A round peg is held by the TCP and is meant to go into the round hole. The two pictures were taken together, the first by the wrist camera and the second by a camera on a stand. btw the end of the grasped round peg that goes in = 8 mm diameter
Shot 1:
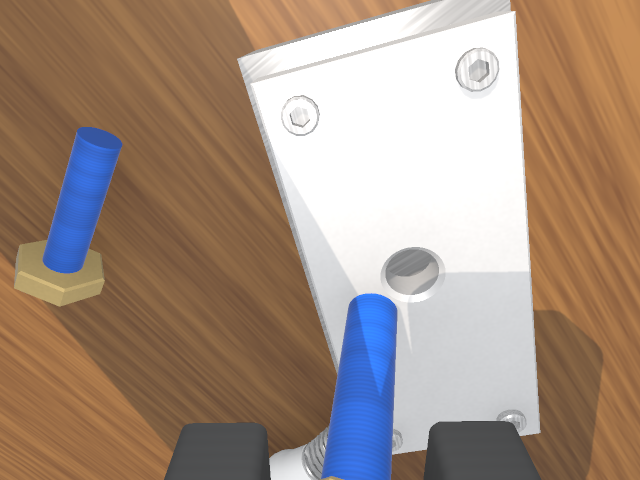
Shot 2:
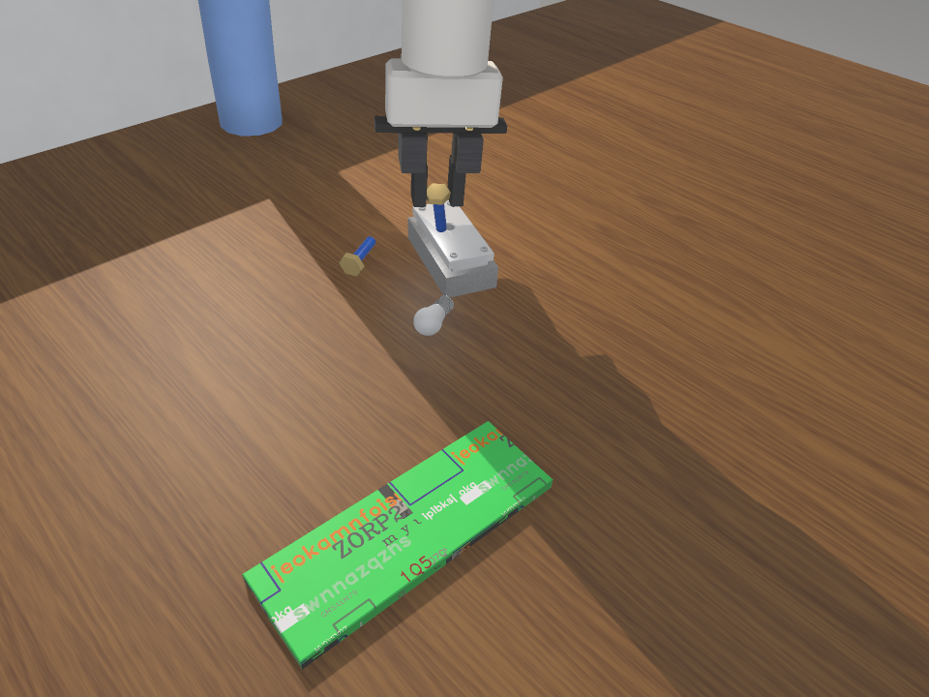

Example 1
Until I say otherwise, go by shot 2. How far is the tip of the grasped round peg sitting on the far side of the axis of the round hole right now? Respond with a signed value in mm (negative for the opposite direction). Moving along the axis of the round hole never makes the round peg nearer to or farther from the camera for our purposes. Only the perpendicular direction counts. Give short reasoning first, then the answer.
Shot 2: leading end at (441, 228), round hole at (448, 226)
Shot 1: leading end at (372, 311), round hole at (412, 275)
Let g be the gap along the axis, d the offset away from shot 2's camera, and s the offset to the right in shot 2
s ≈ -5.4 mm
In shot 2 it looks -1.8 mm out along the axis: 0.84 g + 0.55 d = -1.8
In shot 1 it looks 3.9 mm out along the axis: 0.54 g - 0.75 d + 0.39 s = 3.9
Solving: g = 2.1 mm, d = -6.5 mm
Answer: -6.5

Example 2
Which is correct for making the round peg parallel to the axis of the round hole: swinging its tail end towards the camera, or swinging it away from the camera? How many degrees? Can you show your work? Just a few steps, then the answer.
If it were straight, the round peg would be seen about 57° from end-on
It's seen about 45° from end-on
Its tail end leans 57 - 45 = 12° towards the camera, so its leading end points away from the camera
Answer: Away, 12 degrees

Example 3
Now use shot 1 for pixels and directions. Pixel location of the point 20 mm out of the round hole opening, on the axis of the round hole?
(438, 361)

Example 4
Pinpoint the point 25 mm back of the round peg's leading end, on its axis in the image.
(357, 463)

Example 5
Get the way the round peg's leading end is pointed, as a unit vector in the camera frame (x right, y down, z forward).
[0.16, -0.60, 0.78]

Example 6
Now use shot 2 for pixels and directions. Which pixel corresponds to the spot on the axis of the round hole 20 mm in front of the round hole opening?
(449, 202)

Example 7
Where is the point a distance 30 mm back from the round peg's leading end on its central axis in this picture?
(437, 197)

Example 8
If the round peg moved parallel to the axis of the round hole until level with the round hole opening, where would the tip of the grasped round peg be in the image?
(441, 230)

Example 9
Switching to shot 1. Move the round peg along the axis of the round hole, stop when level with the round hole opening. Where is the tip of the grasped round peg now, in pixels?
(371, 303)

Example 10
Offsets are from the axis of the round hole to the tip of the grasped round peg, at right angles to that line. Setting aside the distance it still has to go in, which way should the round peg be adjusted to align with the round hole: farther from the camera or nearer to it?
Nearer
